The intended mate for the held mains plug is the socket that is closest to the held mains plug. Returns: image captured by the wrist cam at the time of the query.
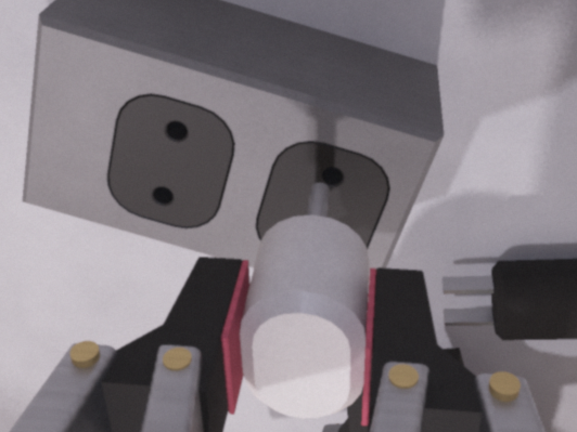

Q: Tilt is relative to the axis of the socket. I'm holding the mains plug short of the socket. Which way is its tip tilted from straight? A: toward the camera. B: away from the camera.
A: A
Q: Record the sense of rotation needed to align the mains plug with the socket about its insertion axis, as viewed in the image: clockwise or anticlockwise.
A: clockwise
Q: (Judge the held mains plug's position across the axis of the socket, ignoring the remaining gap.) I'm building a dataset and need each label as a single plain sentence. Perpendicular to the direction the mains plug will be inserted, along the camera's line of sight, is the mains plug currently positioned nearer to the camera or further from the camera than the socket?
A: It is positioned nearer to the camera.
